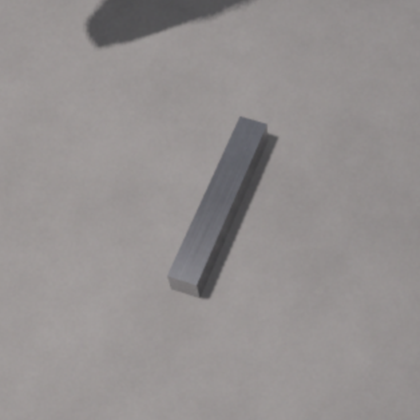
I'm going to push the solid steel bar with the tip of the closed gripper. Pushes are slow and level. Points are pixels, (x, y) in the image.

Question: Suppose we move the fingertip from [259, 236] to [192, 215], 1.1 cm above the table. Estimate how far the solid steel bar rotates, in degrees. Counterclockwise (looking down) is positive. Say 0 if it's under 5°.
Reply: -29

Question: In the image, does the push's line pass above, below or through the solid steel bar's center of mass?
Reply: Below it

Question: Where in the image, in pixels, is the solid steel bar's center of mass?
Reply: [220, 204]
